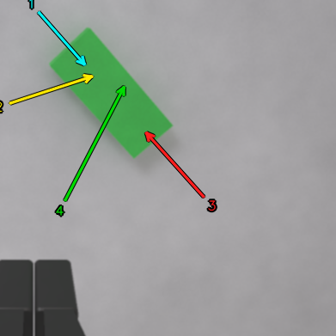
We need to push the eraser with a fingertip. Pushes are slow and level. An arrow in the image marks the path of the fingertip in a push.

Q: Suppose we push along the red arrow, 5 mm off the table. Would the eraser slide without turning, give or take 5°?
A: Yes
